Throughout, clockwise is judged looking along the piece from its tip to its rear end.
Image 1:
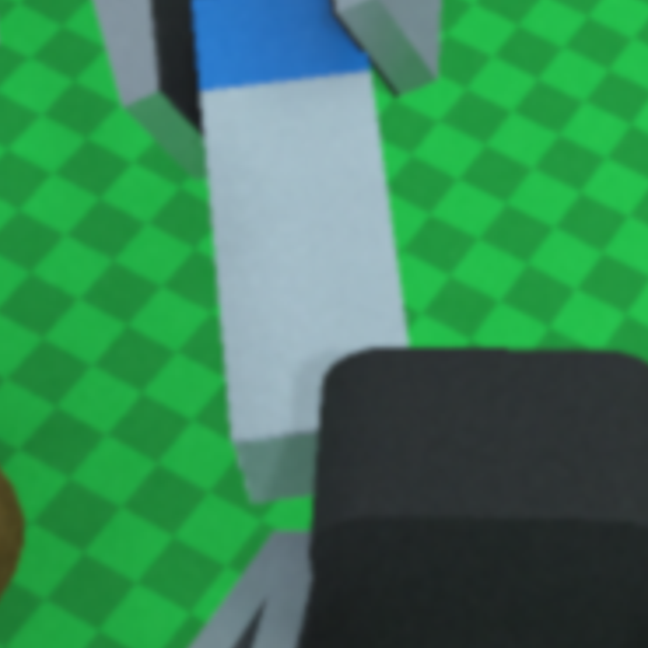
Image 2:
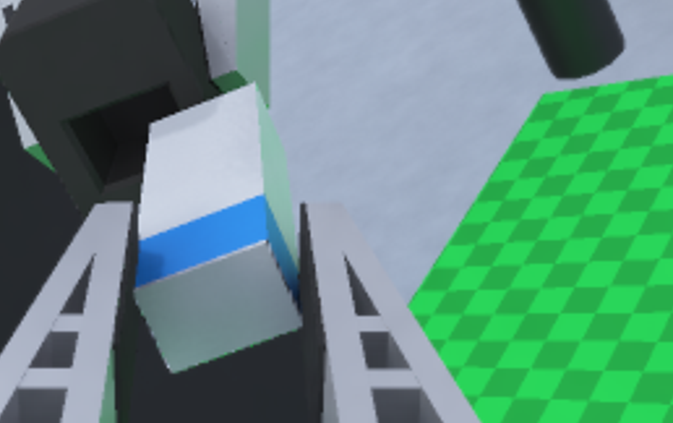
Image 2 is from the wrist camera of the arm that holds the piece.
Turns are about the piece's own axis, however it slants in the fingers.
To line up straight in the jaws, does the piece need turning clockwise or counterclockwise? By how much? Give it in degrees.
counterclockwise, 23 degrees
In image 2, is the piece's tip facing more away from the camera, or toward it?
away
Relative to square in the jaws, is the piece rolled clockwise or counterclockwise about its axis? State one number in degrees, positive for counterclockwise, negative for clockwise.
-23
